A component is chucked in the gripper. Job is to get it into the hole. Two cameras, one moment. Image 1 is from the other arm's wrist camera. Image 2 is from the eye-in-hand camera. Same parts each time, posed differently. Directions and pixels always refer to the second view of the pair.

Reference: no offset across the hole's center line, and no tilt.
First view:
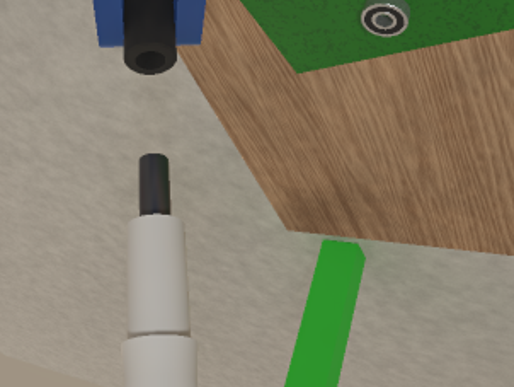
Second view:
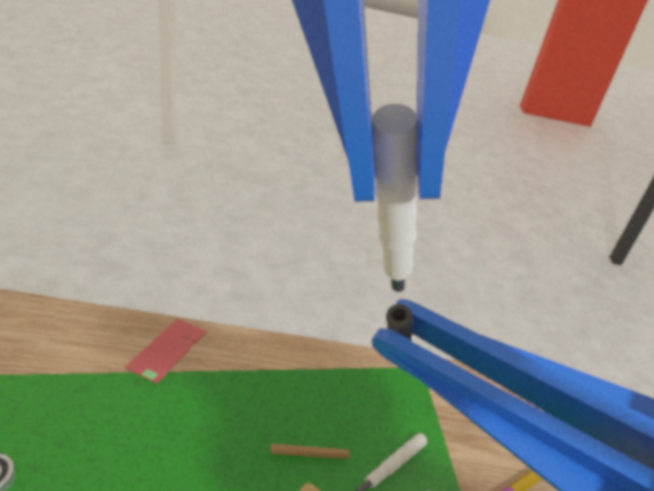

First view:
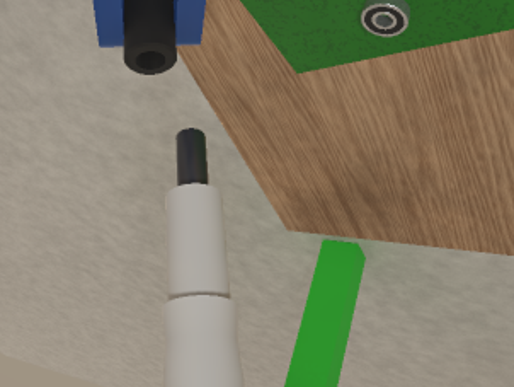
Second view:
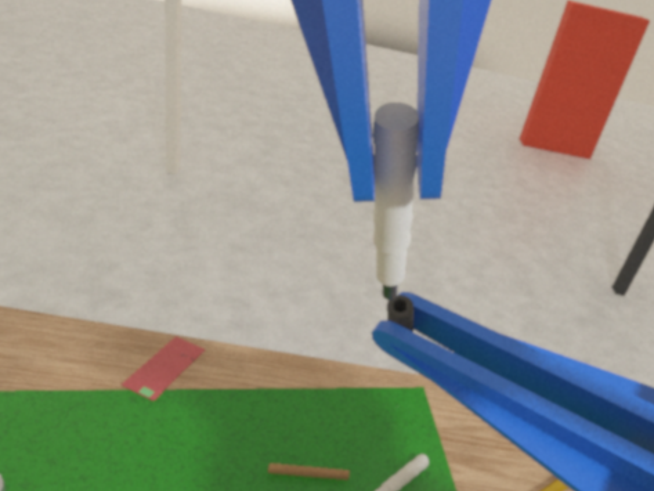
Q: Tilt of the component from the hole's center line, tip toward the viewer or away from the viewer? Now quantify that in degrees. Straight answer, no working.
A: 1° away
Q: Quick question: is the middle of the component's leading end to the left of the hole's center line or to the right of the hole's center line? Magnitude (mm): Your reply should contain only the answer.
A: 3 mm left
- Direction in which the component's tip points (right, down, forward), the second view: [-0.02, 0.63, 0.77]

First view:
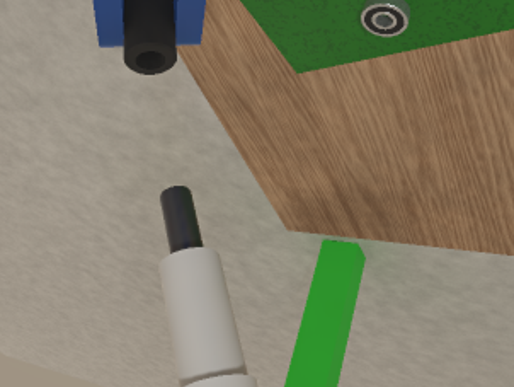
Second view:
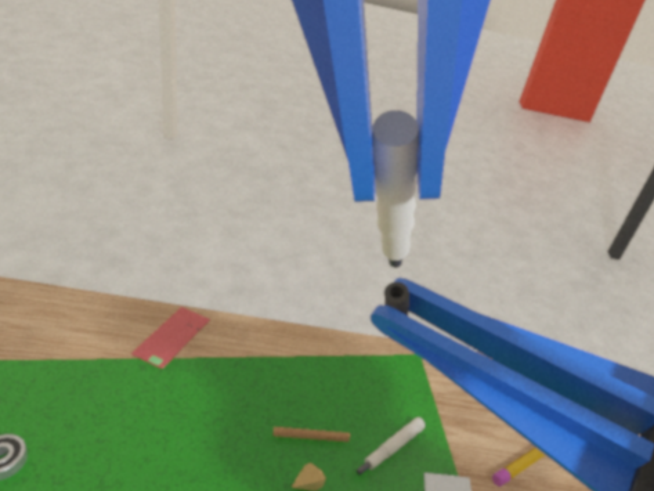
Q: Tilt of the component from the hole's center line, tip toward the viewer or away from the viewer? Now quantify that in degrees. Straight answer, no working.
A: 9° away
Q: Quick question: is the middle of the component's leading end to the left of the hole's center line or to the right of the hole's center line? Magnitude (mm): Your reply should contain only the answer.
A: 0 mm
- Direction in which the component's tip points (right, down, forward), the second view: [0.02, 0.45, 0.89]

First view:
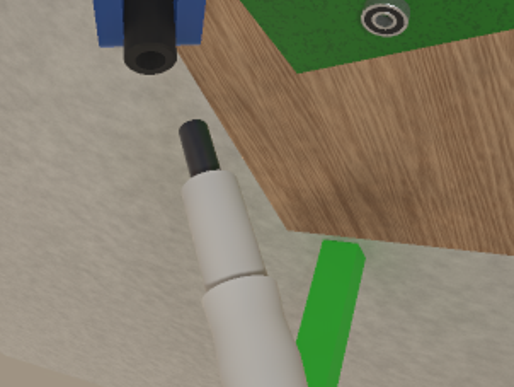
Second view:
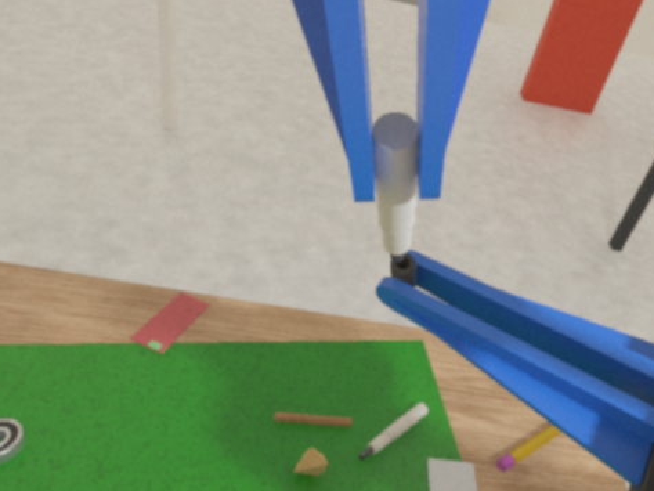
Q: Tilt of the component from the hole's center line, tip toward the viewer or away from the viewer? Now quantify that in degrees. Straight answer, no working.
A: 11° away
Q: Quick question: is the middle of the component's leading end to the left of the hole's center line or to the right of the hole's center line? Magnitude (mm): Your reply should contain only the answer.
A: 2 mm left
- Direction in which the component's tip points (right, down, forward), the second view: [0.02, 0.41, 0.91]
